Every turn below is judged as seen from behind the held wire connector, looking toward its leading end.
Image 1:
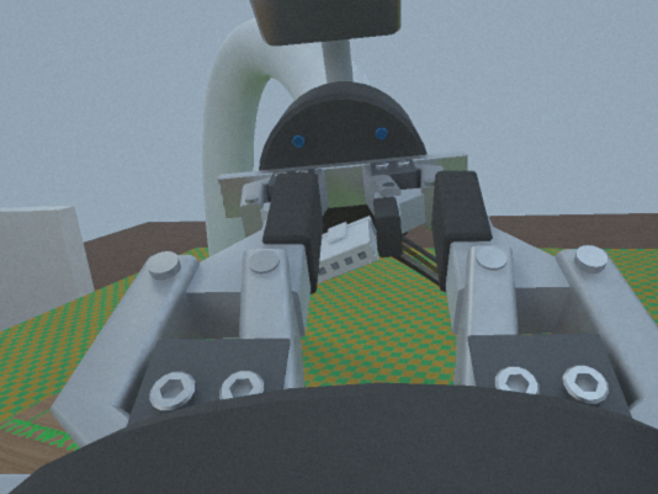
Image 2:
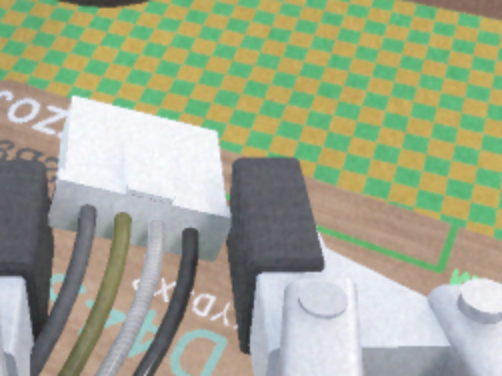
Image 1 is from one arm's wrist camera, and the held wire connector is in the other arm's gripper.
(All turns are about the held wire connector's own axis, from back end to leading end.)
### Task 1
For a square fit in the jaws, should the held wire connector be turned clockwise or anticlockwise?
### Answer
anticlockwise
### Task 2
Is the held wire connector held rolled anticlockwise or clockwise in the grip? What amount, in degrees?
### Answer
clockwise, 17 degrees
